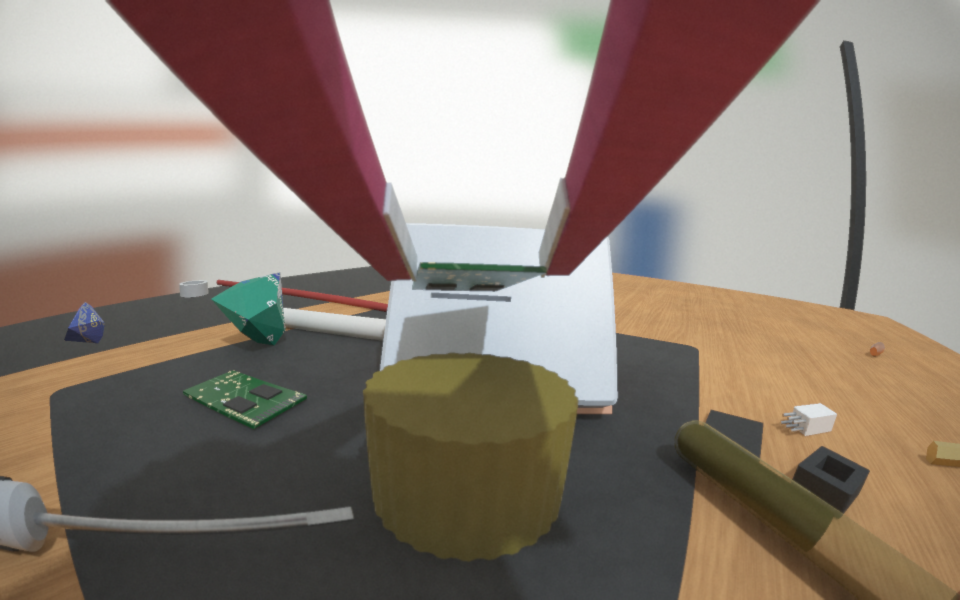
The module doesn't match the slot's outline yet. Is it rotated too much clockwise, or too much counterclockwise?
It's rotated too much counterclockwise.
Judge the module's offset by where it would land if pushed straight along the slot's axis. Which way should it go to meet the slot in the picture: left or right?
Right
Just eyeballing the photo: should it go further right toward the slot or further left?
It should go further right.
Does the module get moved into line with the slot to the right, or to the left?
right
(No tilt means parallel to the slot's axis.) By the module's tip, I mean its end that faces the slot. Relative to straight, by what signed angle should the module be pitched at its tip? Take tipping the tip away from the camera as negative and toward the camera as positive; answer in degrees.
+17°
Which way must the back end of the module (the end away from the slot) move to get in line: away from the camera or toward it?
Away from the camera
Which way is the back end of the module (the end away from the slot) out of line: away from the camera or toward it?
Toward it
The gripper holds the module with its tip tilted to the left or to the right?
The tip is tilted to the left.
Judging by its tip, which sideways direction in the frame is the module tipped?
Left
